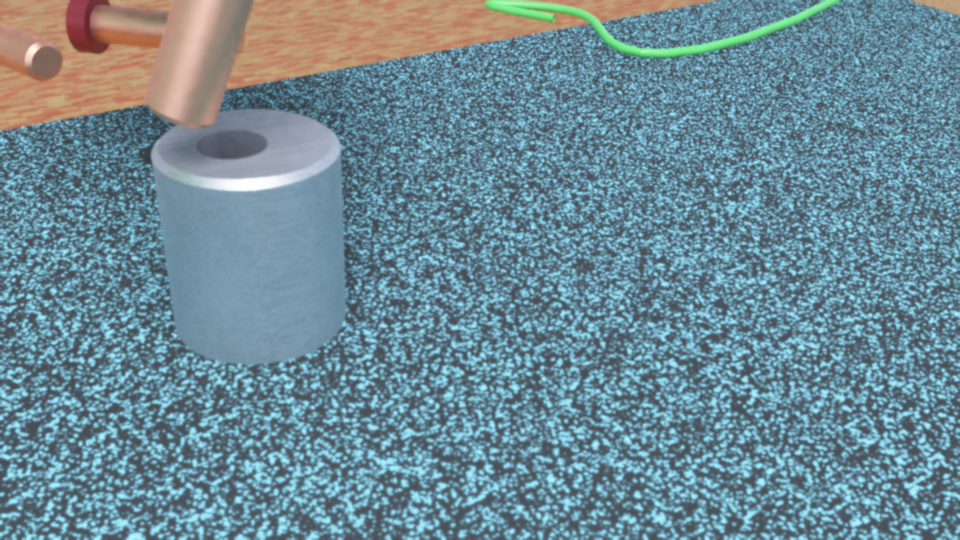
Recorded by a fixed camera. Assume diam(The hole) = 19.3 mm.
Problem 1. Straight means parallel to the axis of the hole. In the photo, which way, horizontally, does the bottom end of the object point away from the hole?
Left
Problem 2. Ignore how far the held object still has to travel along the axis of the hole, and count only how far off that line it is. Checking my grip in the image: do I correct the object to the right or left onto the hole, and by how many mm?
Right, 12.9 mm
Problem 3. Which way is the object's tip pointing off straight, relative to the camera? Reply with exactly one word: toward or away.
toward
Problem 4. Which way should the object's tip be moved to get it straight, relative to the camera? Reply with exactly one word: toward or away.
away
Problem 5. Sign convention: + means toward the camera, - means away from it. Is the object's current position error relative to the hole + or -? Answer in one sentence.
The error is +.
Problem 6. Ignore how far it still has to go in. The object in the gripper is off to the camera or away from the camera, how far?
To the camera, 9.1 mm.
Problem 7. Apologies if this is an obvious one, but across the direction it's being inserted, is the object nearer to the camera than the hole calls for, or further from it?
nearer
